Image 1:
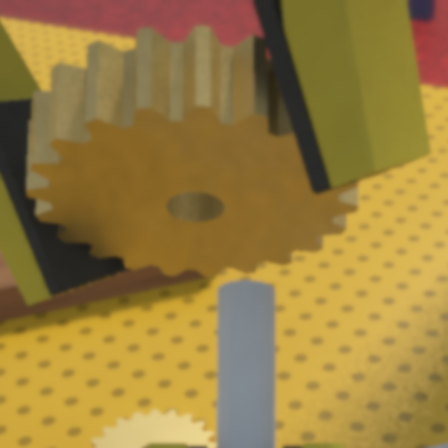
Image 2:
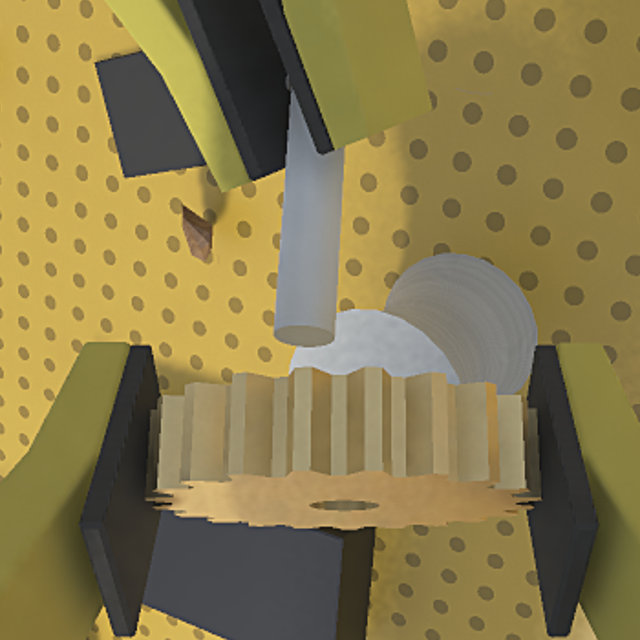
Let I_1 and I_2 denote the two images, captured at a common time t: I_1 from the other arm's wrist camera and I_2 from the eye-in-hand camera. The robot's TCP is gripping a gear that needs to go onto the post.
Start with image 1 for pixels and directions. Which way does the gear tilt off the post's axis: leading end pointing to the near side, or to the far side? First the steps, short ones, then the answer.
Leading end at (195, 207)
10 mm back along its center line: (195, 140)
If it were straight, that would be at (196, 138)
The difference has a component of 2.0 px to the far side
At about 3.89 px/mm, that's 2.0 / 3.89 = 0.5 mm
Its rear end leans asin(0.5 / 10) = 3° that way, so its leading end points to the near side
=> near side
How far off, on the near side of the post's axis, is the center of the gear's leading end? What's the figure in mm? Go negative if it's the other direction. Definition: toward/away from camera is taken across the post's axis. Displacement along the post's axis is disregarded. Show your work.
Image 1: leading end at (195, 207), post at (246, 290)
Image 2: leading end at (344, 421), post at (304, 336)
Let g be the gap along the axis, d the offset away from image 1's camera, and s the offset to the right in image 1
s ≈ -7.0 mm
In image 1 it looks 11.0 mm out along the axis: 0.94 g - 0.35 d - 0.01 s = 11.0
In image 2 it looks 5.4 mm across the axis (right is positive): 0.7 d - 0.71 s = 5.4
Solving: g = 11.9 mm, d = 0.6 mm
=> -0.6
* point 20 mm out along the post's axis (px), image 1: (246, 150)
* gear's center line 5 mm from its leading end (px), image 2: (344, 463)
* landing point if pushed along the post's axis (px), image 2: (349, 326)
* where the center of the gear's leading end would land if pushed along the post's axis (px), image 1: (194, 291)
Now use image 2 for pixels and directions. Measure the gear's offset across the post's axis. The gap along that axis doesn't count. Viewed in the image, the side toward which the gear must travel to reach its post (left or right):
Left
